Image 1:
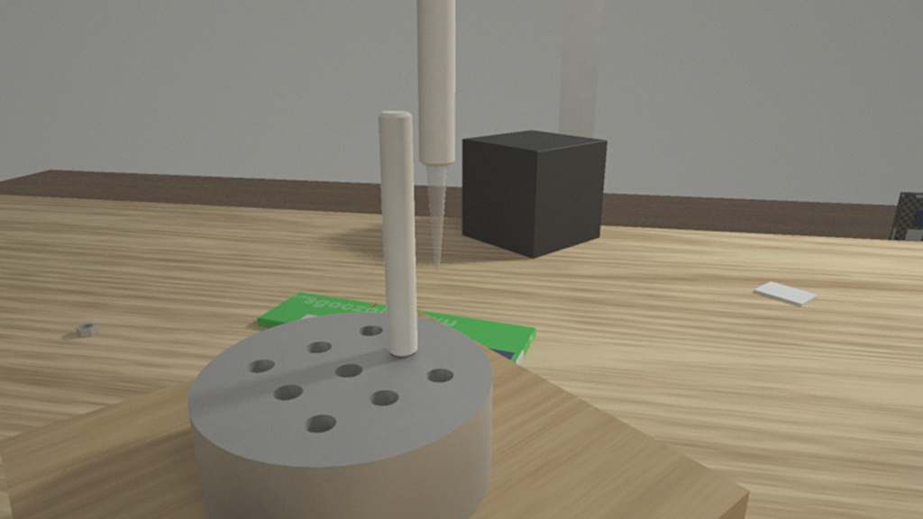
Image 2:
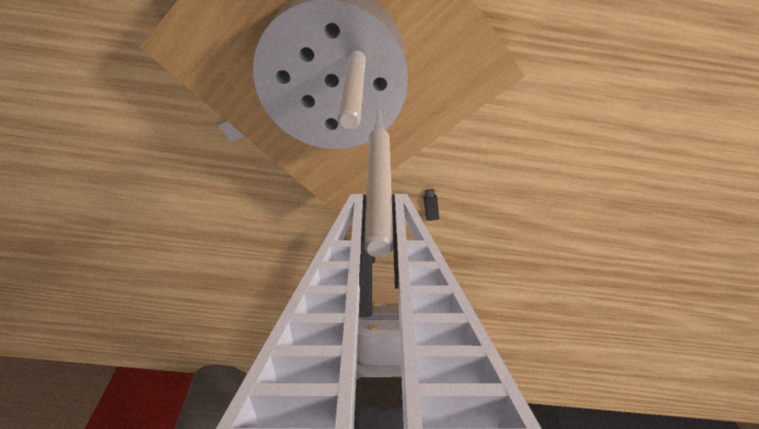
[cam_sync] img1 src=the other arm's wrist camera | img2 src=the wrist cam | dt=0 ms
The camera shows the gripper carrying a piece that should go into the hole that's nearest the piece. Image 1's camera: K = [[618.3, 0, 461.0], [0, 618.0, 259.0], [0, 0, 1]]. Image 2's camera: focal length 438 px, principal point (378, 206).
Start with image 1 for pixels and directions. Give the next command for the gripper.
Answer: It's lined up and straight, so slide it straight in.
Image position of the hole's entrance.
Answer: (439, 375)
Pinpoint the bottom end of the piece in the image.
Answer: (437, 271)
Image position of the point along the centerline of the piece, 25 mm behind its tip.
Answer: (436, 180)
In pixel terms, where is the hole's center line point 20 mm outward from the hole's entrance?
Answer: (439, 311)
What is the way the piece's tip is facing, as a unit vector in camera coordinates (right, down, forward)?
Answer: [-0.01, 0.95, 0.32]
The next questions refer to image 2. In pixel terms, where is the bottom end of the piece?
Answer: (379, 108)
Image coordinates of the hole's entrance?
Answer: (380, 84)
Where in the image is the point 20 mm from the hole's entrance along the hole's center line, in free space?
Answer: (379, 99)
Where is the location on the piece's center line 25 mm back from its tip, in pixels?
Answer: (379, 132)
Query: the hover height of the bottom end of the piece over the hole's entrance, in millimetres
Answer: 31.8 mm
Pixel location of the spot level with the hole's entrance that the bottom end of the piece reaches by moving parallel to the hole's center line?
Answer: (379, 83)
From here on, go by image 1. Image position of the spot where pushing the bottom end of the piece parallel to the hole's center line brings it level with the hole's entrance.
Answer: (438, 374)
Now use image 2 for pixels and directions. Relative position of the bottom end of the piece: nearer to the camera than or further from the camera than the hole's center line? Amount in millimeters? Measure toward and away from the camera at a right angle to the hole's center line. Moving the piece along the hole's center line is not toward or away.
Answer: Nearer, 0.6 mm
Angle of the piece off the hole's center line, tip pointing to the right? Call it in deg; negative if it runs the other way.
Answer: 0
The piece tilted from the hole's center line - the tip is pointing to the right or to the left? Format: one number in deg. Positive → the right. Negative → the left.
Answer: 0
